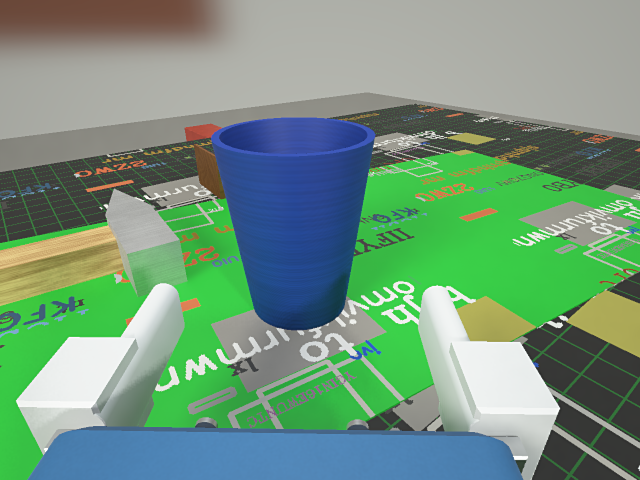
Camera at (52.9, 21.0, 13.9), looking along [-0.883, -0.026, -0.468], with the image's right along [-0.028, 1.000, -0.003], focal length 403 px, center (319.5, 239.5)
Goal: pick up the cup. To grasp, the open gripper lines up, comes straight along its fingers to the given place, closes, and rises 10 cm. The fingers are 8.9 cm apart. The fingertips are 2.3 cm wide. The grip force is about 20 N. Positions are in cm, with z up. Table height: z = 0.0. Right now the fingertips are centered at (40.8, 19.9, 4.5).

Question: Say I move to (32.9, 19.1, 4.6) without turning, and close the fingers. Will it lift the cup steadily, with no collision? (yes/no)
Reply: yes

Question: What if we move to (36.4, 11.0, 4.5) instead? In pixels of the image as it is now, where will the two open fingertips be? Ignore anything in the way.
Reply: (28, 248) and (213, 249)

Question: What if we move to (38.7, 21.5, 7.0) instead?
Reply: (231, 225) and (458, 226)

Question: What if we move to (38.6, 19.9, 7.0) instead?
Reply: (190, 223) and (416, 224)

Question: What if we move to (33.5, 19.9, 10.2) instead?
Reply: (214, 116) and (403, 116)
